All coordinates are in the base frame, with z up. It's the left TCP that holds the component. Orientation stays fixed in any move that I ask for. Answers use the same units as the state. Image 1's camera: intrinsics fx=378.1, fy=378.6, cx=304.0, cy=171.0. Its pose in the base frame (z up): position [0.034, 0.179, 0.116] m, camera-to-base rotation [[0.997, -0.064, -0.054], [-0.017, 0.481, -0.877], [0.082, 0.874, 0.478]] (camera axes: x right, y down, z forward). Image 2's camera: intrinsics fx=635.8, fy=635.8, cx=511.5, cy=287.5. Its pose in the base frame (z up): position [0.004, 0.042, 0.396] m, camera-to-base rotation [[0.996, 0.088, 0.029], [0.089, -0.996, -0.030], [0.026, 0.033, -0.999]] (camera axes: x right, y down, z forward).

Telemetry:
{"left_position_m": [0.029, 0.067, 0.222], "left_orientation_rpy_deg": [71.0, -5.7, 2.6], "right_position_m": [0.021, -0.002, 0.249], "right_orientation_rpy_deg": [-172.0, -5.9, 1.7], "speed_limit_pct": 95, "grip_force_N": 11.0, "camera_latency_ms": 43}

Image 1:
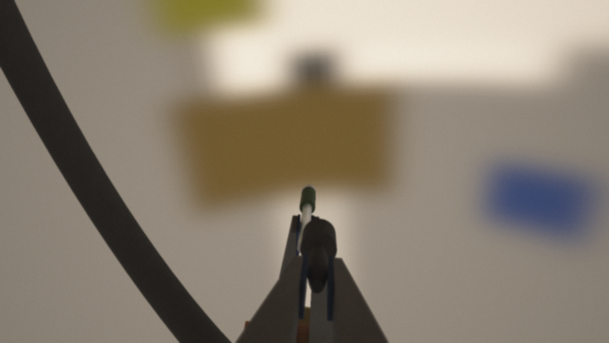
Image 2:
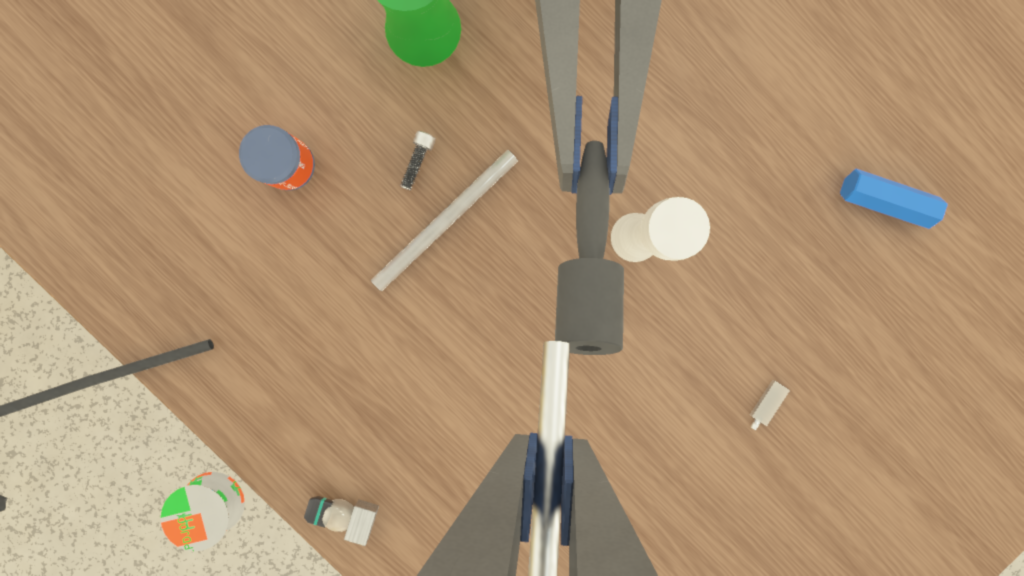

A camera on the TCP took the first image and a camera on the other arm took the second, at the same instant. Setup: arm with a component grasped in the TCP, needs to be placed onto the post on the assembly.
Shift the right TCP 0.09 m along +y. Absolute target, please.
[0.021, 0.088, 0.249]
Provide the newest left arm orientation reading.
[71.0, -5.7, 2.6]
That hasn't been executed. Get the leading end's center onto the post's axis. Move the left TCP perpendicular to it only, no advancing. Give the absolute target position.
[0.020, 0.069, 0.229]
